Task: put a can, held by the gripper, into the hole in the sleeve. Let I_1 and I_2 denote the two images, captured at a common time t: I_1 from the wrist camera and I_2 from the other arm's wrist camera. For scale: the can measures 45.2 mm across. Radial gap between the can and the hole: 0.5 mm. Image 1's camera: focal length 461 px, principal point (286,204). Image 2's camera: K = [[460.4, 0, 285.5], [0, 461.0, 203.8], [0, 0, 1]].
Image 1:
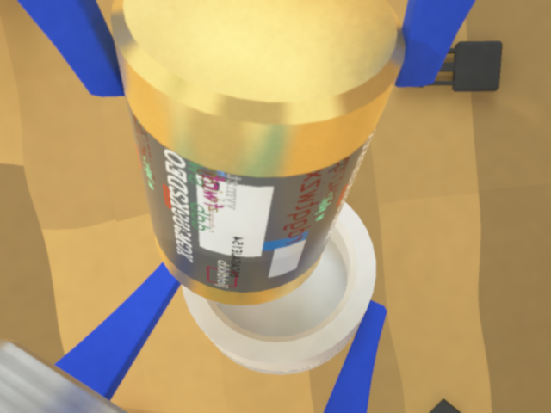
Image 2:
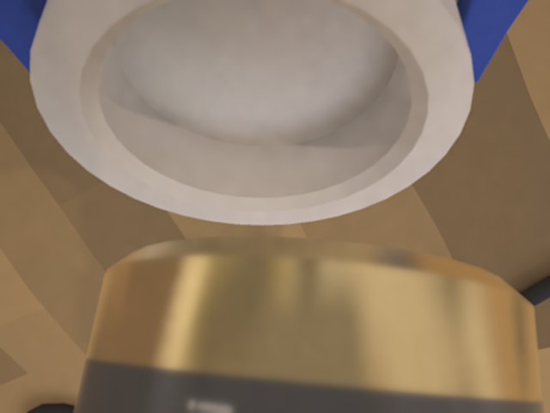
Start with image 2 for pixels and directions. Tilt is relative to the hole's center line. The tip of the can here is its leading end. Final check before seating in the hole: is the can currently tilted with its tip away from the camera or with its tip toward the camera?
It is tilted with its tip 10° toward the camera.
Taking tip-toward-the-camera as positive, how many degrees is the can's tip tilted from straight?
10 degrees
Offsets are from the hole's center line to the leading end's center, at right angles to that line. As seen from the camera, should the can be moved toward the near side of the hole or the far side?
far
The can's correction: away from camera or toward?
Away from the camera.
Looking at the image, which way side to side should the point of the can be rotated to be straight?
Left
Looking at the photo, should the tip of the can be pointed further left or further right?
It should be pointed further left.
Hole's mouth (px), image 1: (277,261)
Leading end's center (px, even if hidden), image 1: (242,228)
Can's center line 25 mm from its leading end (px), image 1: (247,171)
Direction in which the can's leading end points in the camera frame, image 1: [-0.13, 0.55, 0.82]
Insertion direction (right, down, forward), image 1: [0.04, 0.47, 0.88]
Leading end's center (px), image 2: (312,286)
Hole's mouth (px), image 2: (257,132)
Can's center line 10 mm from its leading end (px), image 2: (306,377)
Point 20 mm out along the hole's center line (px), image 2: (254,254)
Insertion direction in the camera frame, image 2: [-0.01, -0.87, 0.49]
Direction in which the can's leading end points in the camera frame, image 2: [0.09, -0.94, 0.33]
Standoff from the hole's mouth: 25.8 mm
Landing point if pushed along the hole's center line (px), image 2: (305,114)
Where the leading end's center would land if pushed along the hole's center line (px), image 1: (251,262)
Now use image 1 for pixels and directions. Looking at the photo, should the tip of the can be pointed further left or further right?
It should be pointed further right.
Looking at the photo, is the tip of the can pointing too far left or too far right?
It's pointing too far left.
